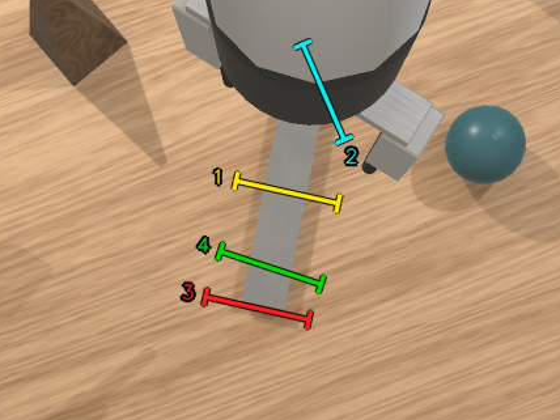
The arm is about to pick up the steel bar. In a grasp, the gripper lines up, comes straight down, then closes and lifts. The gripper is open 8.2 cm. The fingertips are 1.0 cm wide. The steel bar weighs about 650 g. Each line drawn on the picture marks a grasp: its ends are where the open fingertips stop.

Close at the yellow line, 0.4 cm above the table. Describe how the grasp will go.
It's held firmly, and lifts cleanly.
